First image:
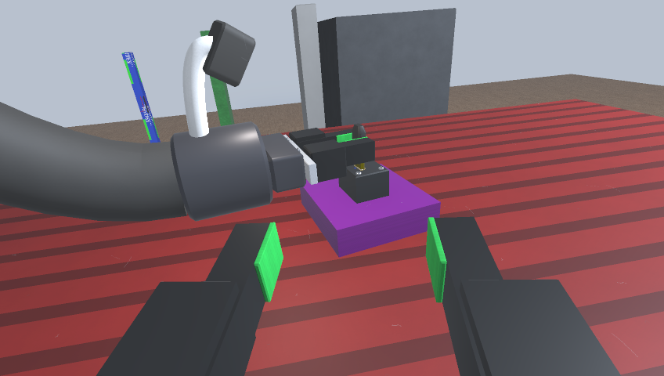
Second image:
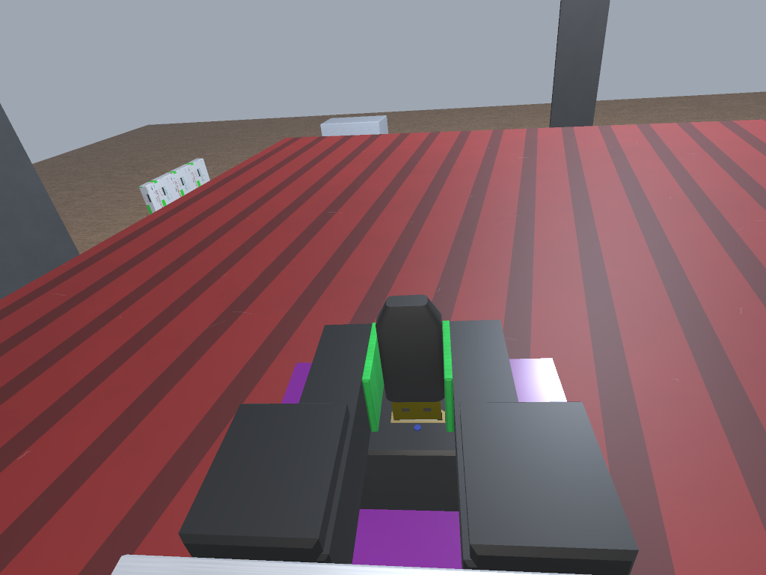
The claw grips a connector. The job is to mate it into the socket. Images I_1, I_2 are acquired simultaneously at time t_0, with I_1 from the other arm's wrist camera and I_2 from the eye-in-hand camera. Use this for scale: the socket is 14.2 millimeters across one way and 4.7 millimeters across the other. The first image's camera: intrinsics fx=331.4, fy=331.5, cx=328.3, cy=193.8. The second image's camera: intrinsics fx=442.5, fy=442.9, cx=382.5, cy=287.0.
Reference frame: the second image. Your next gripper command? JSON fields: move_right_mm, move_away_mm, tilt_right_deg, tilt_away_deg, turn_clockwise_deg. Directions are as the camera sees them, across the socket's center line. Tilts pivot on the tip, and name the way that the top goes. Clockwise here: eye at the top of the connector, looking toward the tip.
{"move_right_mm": 0.1, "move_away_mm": 0.1, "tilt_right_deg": 0, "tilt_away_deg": 0, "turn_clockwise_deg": 0}
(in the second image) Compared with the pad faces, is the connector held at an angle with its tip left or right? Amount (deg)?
0°
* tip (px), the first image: (360, 167)
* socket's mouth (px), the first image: (360, 167)
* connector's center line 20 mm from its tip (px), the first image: (359, 146)
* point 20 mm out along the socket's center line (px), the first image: (359, 147)
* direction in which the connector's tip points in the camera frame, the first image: [0.07, 0.89, 0.44]
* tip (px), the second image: (417, 414)
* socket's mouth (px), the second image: (418, 414)
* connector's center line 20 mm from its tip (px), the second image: (412, 363)
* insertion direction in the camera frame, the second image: [0.11, 0.84, 0.53]
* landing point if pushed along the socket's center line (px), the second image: (417, 414)
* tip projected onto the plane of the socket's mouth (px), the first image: (360, 167)
